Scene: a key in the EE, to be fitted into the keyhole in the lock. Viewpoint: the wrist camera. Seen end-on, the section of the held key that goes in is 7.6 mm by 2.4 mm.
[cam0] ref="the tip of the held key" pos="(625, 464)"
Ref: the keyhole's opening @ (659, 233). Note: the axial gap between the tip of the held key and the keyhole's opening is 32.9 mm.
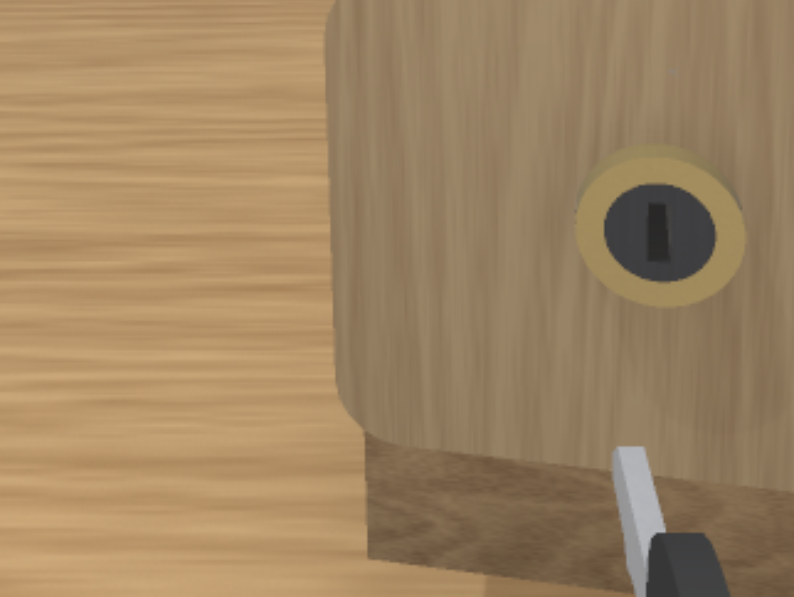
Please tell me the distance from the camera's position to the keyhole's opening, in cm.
15.7 cm

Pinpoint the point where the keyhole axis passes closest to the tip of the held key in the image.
(679, 473)

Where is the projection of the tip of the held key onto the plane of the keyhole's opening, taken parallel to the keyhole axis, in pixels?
(618, 226)

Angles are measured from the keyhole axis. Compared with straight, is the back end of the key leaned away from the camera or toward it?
Toward the camera

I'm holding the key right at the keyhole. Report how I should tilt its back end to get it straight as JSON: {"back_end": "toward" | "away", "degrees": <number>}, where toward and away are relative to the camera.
{"back_end": "away", "degrees": 10}

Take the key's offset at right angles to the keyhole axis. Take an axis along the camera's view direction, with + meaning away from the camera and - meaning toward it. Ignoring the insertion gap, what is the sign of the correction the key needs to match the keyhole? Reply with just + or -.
+

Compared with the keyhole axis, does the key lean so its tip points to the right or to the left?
Left

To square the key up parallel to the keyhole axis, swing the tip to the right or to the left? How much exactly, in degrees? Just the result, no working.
9° right
